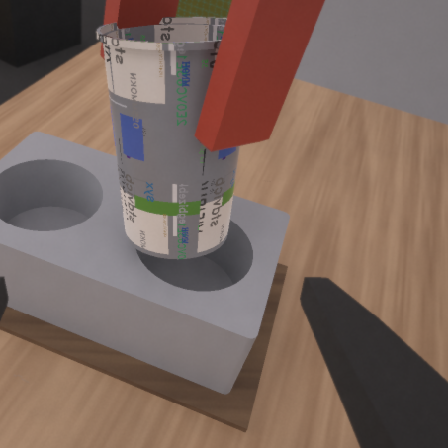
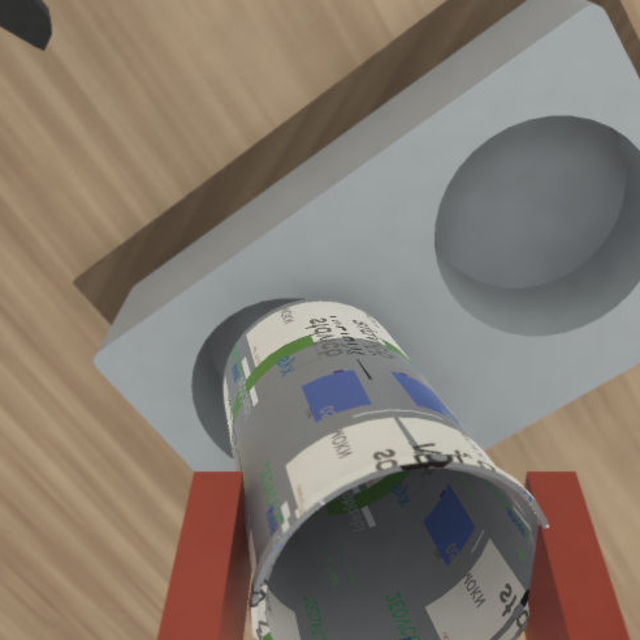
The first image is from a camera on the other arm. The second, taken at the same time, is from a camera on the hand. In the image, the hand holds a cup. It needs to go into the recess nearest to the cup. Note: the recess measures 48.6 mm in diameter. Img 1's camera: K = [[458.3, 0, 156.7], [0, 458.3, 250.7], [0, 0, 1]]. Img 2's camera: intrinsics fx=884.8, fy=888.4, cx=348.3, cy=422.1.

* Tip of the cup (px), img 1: (176, 229)
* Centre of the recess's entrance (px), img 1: (194, 244)
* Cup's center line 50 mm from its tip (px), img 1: (177, 101)
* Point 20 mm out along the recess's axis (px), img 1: (203, 207)
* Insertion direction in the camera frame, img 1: [-0.12, 0.69, 0.71]
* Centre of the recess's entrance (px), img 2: (294, 393)
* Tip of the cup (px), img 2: (312, 381)
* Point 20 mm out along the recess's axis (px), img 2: (289, 438)
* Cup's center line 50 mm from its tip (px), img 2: (370, 511)
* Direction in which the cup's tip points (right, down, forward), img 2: [-0.24, -0.50, 0.83]
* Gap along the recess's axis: 7.3 mm
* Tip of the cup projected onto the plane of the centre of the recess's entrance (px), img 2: (313, 366)
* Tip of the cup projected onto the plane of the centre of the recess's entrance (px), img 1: (173, 243)
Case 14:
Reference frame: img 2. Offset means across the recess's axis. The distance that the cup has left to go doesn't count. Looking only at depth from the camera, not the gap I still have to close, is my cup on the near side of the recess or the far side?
It's on the near side.
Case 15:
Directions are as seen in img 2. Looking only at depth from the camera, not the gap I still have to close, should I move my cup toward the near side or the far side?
Toward the far side.
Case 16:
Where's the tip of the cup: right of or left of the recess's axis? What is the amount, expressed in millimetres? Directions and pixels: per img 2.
Right, 3.8 mm
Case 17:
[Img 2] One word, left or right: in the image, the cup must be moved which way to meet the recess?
left
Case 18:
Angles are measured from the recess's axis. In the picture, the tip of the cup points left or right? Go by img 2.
left
